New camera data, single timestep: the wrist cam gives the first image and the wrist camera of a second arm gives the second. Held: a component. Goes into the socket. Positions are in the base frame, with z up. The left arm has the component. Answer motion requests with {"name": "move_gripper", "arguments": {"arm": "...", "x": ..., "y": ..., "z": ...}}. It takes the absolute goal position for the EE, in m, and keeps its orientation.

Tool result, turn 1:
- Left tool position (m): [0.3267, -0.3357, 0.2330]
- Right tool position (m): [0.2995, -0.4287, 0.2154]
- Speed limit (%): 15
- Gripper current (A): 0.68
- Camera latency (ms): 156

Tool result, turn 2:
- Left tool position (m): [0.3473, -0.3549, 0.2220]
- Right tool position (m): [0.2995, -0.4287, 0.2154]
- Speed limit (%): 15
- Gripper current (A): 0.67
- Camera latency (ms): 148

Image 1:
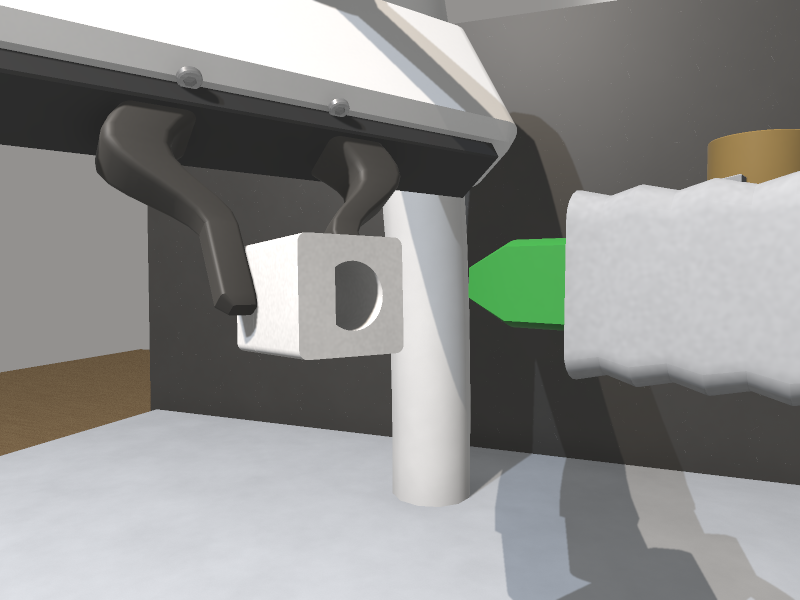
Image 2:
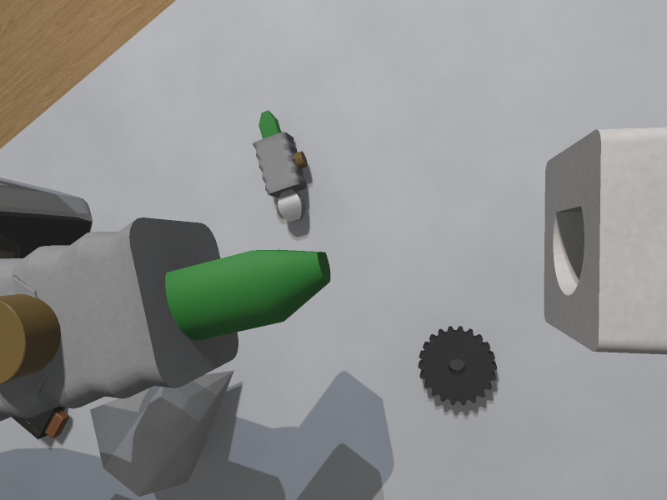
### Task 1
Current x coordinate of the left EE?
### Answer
0.3473
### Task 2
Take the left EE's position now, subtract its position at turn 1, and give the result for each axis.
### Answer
[0.0206, -0.0192, -0.0110]
